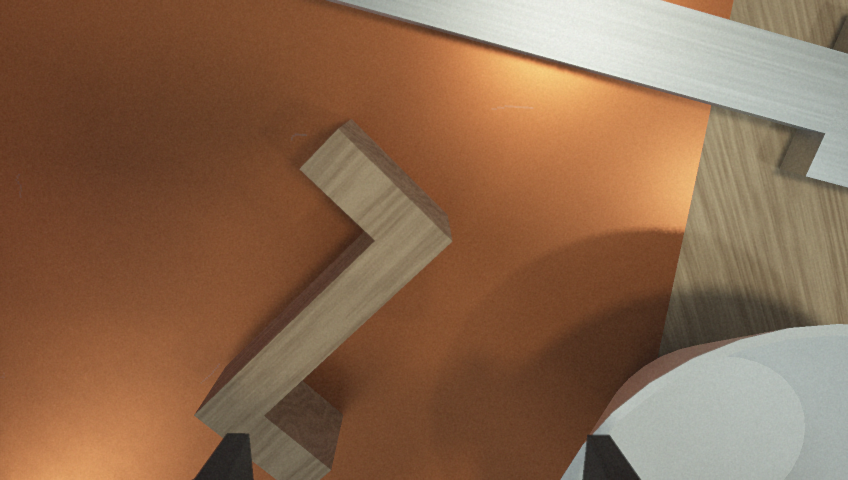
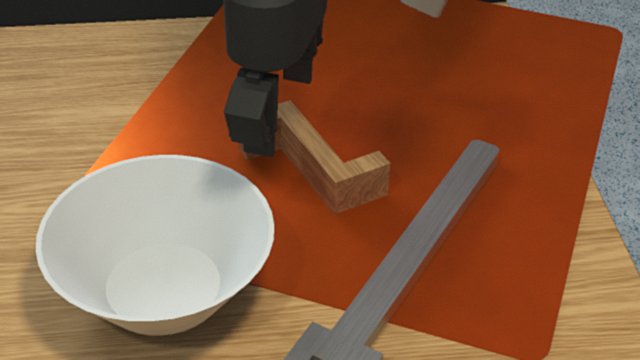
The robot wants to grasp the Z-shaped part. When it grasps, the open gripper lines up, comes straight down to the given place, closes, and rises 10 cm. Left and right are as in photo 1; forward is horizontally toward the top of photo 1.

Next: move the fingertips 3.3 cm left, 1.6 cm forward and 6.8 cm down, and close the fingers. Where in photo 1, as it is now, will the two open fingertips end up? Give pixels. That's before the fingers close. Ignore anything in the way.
(210, 304) and (444, 305)

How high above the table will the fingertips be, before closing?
1.2 cm

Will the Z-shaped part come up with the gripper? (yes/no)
yes

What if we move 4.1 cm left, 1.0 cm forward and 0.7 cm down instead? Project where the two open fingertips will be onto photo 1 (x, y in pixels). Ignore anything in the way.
(101, 419) and (424, 420)

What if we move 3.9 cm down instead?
(287, 385) and (549, 386)

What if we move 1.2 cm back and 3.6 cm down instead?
(287, 424) and (549, 425)

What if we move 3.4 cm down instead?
(284, 393) and (552, 394)
